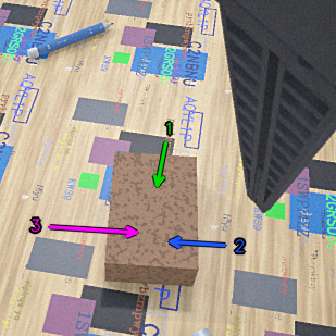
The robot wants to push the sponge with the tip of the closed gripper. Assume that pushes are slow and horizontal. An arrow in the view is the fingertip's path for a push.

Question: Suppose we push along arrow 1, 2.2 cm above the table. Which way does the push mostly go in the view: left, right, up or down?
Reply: down

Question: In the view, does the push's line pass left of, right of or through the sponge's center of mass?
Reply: Through it

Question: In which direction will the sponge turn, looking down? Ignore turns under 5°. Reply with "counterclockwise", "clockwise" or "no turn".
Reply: no turn
